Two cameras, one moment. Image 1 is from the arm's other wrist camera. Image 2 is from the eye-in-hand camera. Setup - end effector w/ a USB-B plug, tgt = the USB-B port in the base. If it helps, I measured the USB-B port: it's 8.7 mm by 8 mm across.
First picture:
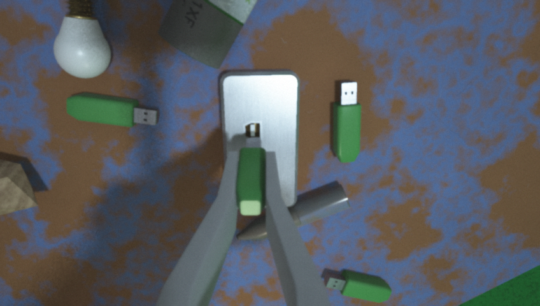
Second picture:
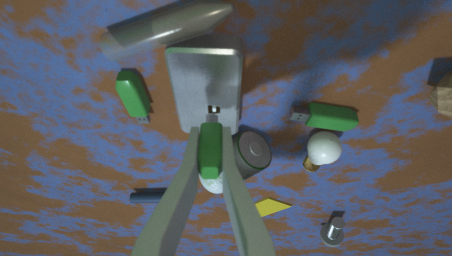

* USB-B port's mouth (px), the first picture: [252, 130]
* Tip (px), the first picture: [253, 143]
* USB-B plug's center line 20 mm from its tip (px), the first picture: [252, 168]
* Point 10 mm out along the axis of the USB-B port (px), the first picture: [253, 136]
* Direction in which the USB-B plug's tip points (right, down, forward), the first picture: [0.00, -0.62, 0.79]
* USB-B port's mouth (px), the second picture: [214, 109]
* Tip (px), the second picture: [212, 119]
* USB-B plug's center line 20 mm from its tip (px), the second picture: [211, 139]
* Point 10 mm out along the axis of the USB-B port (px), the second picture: [212, 122]
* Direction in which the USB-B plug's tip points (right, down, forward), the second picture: [0.00, -0.62, 0.79]
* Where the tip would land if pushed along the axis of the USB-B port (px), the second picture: [213, 106]
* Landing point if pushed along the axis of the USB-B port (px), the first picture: [253, 137]

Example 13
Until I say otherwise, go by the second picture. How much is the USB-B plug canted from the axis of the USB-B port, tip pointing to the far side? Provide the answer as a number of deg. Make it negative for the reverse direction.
18

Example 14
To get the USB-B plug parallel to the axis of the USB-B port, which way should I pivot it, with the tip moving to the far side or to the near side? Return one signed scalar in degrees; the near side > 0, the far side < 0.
18

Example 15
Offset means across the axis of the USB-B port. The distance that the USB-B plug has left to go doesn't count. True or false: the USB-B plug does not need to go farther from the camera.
False

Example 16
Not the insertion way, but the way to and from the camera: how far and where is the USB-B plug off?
4 mm too close to the camera

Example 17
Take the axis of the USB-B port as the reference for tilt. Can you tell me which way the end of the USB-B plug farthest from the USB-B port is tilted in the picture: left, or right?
Right

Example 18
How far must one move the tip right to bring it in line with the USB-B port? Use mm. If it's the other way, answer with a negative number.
1
